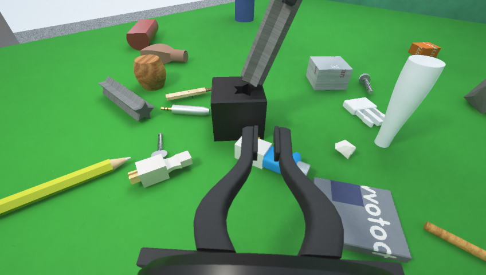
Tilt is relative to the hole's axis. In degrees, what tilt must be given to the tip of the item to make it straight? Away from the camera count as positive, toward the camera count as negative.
+7°

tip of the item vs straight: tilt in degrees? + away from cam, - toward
-7°

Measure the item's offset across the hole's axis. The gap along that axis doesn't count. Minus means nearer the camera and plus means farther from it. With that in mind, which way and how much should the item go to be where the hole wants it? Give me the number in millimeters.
-7.2 mm

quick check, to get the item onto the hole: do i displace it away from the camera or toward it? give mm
toward the camera, 7.2 mm

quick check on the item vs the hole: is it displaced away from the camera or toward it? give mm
away from the camera, 7.2 mm

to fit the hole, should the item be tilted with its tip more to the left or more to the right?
right

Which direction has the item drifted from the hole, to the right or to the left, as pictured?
It has drifted to the right.

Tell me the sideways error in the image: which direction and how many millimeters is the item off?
Right, 4.9 mm
